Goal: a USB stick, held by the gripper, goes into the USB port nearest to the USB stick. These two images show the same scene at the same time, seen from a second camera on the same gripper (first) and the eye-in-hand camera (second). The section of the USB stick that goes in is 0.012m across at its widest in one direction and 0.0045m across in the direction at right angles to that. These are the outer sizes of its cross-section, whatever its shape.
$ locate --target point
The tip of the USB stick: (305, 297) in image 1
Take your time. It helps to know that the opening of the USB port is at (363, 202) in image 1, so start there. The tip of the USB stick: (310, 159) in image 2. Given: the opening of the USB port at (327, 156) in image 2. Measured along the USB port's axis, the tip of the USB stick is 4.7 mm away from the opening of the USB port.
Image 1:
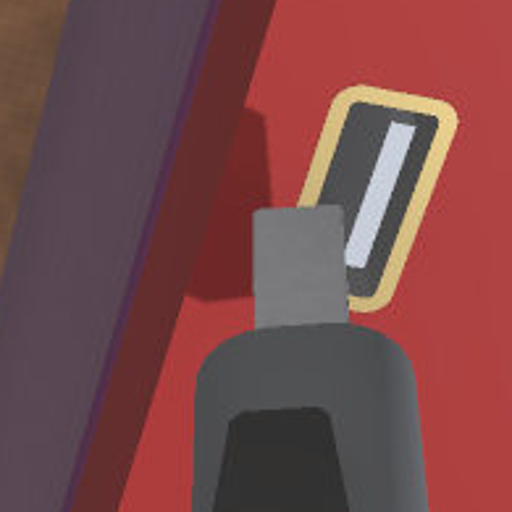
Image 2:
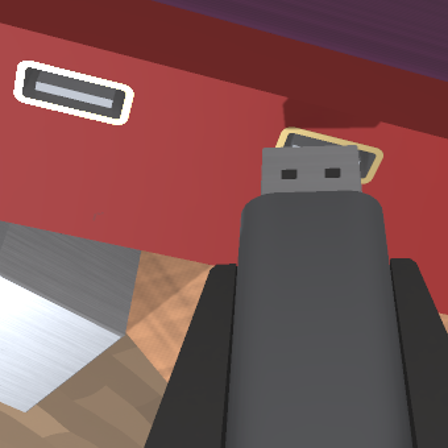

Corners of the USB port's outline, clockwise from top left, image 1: (351, 99), (441, 116), (373, 299), (288, 284)
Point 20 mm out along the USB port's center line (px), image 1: (409, 457)
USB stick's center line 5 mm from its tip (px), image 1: (307, 358)
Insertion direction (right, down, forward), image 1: [-0.10, -0.60, 0.79]
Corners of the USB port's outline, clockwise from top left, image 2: (289, 131), (377, 153), (364, 179), (278, 158)
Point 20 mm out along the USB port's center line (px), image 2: (330, 269)
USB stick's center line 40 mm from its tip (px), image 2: (318, 430)
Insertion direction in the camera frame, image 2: [-0.02, -0.64, 0.77]
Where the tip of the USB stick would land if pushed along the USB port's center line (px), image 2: (310, 135)
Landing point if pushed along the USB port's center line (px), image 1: (297, 243)

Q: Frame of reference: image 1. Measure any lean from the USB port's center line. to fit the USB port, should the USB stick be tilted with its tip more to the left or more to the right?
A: left

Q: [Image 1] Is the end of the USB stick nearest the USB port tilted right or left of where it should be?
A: right

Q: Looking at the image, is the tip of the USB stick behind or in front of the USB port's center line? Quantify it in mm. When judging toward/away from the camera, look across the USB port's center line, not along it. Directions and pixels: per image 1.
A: Behind, 2.0 mm

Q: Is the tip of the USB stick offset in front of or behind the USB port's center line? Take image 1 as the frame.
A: Behind

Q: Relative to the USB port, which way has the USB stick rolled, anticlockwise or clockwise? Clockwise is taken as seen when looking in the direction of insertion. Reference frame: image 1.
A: Anticlockwise

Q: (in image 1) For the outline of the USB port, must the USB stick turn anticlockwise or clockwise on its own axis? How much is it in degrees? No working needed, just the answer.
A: Clockwise, 20 degrees
